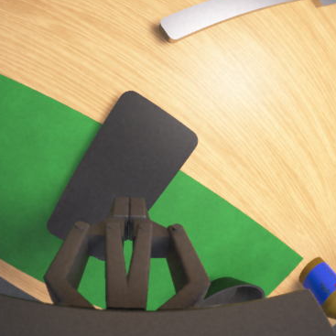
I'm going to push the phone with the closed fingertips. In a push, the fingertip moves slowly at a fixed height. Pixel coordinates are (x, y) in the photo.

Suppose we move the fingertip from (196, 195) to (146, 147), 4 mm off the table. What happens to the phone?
It slides, and turns counterclockwise by about 25° (seen from above).
